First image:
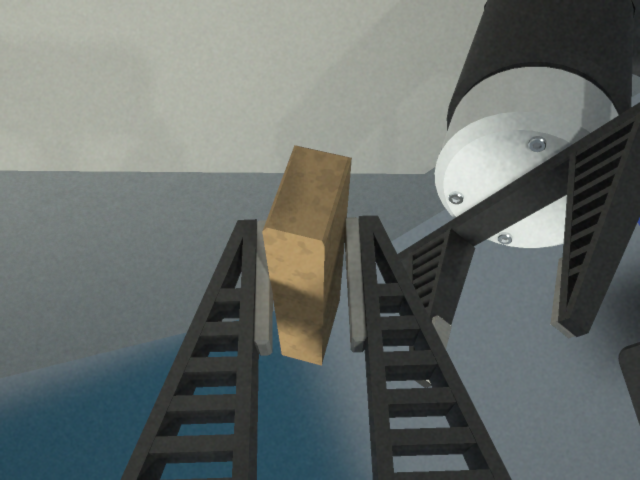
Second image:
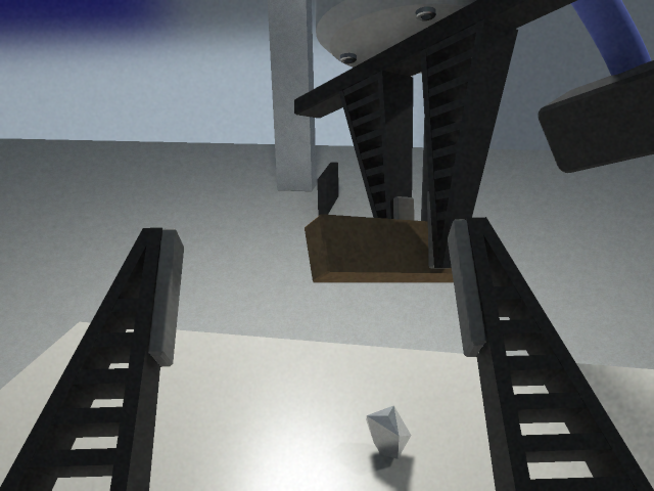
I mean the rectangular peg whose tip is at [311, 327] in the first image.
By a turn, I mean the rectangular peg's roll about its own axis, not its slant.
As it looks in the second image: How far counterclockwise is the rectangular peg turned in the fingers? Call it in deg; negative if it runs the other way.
17
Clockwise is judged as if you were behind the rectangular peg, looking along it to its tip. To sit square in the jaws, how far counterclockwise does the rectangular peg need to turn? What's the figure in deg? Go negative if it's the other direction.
17
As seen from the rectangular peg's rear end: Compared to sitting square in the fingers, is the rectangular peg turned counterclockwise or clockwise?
clockwise
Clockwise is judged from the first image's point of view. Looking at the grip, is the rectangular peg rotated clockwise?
yes
